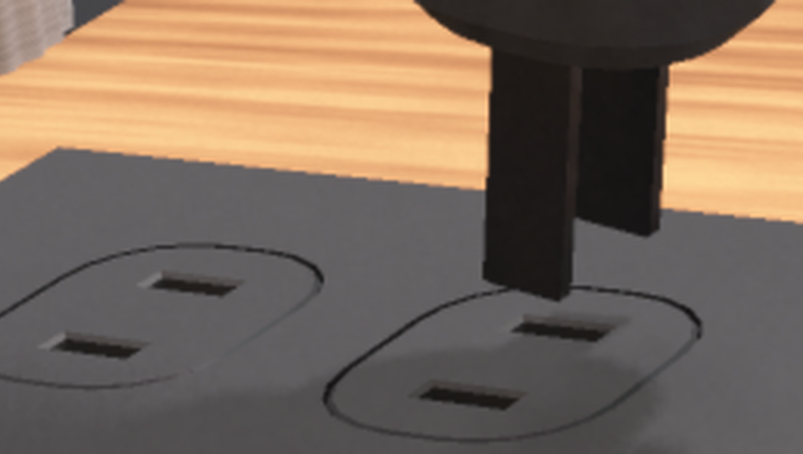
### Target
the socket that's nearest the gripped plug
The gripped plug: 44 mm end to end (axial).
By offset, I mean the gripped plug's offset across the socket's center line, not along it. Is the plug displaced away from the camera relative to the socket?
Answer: Yes

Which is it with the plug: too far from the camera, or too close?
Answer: Too far from the camera, 4 mm.

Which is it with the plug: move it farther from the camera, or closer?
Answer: Move it closer to the camera, 4 mm.

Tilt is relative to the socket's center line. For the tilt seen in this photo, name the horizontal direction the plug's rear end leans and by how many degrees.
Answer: Right, 7.5°

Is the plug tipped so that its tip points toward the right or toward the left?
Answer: Its tip points toward the left.

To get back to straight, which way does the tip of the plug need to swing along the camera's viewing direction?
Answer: Toward the camera

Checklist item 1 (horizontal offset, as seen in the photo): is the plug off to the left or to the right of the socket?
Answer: Right
